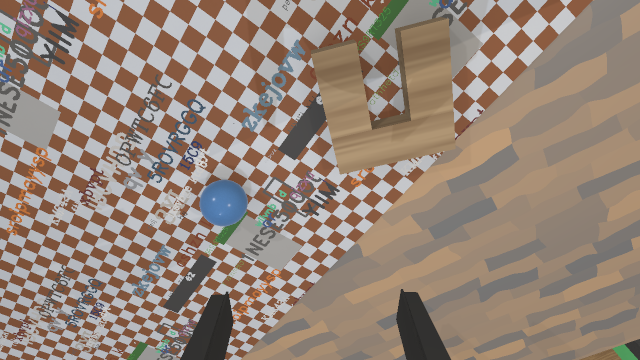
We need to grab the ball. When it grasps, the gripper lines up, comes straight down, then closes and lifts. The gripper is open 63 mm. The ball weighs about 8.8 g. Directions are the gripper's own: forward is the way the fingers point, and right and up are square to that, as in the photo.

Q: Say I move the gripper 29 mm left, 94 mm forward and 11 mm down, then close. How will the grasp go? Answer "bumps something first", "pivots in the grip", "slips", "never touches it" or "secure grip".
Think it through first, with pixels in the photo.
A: Open fingertips: (218, 199) and (318, 199)
Their height above the table: 20 mm
Way in: a finger hits the ball at (215, 215).
Answer: bumps something first
